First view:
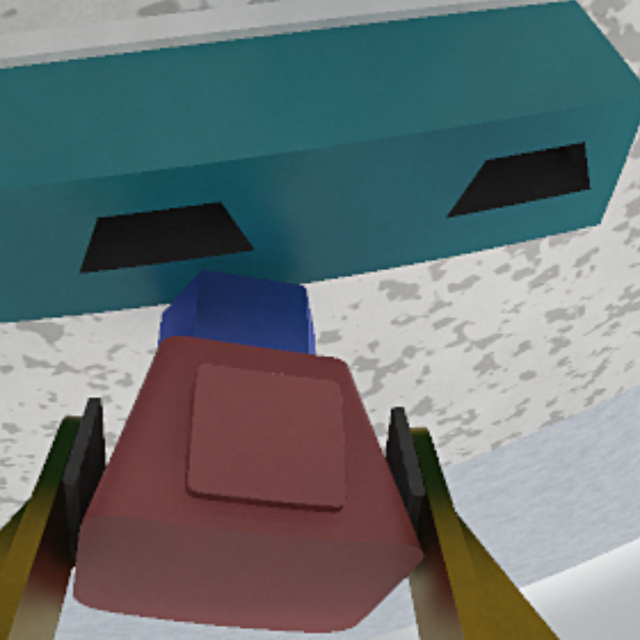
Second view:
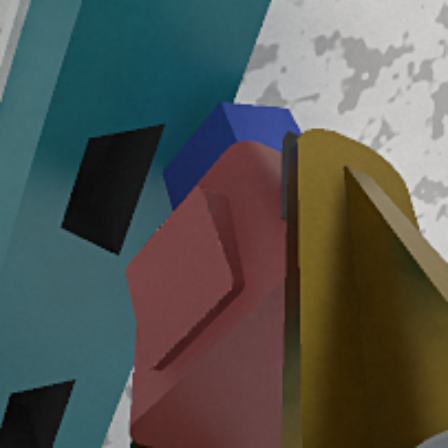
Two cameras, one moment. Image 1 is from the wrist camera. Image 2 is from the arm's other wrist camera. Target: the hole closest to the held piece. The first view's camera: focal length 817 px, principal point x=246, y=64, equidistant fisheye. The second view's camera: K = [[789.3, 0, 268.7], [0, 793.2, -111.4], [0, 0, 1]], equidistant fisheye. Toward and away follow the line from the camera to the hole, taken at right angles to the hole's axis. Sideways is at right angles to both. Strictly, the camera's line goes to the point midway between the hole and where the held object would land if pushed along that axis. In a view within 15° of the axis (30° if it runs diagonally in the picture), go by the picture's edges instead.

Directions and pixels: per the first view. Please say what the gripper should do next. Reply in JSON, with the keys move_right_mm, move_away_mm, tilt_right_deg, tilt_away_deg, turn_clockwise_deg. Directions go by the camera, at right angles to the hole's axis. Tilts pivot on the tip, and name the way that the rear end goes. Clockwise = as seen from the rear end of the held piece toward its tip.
{"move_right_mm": -10.1, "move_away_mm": -14.9, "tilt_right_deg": 11, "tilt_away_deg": 7, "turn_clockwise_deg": -13}
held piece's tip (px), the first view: x=246, y=299
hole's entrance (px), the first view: x=163, y=237
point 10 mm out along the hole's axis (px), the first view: x=171, y=296
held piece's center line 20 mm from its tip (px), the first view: x=242, y=411
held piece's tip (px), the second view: x=216, y=147
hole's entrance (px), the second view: x=108, y=188
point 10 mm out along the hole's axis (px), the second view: x=128, y=224
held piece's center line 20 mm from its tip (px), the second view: x=250, y=236
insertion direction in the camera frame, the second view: [-0.46, -0.20, 0.87]
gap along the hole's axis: 2.3 mm
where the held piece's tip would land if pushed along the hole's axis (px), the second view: x=210, y=140
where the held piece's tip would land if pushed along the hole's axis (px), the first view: x=243, y=287
